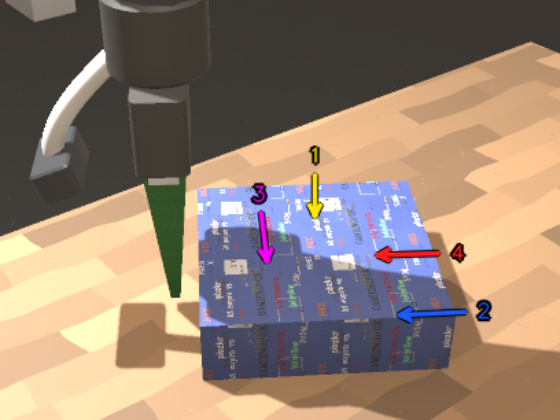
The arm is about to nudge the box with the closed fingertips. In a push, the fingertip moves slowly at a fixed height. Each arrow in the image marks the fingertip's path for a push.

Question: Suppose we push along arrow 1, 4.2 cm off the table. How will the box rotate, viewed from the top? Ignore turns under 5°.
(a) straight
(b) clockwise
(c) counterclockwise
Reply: a
